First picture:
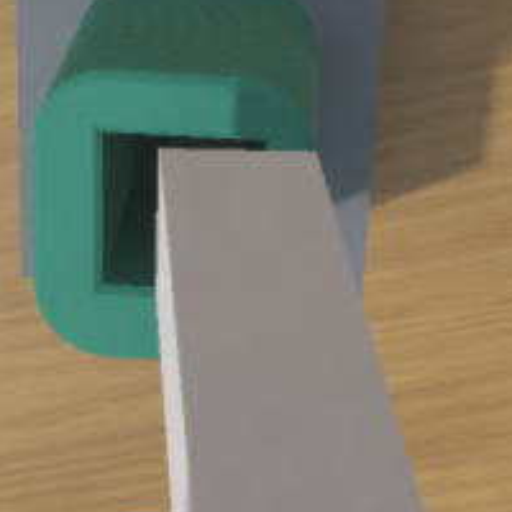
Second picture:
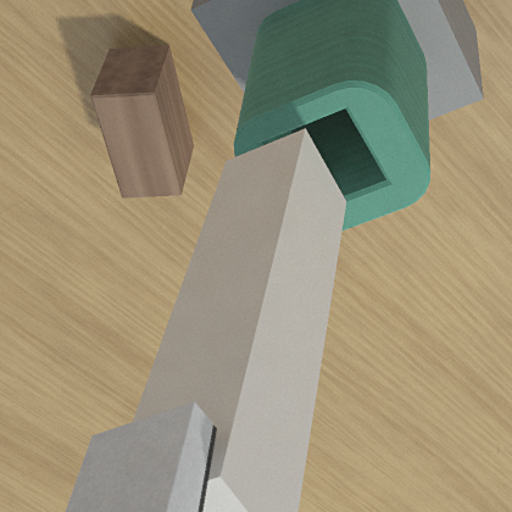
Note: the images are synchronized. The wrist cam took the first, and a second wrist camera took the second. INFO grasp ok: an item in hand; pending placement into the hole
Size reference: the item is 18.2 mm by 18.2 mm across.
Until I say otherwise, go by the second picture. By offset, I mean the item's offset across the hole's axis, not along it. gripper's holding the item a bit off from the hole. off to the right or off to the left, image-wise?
to the left

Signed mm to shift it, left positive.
-7.5 mm

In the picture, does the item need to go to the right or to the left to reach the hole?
It needs to go to the right.

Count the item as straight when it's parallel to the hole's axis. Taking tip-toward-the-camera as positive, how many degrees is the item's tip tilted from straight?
-6 degrees

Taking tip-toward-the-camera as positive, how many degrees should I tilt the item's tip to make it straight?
6 degrees

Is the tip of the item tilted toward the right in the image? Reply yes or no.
yes

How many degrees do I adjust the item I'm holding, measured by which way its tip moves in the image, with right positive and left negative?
-3°

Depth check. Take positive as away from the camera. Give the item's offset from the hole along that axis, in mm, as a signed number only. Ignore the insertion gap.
-3.6
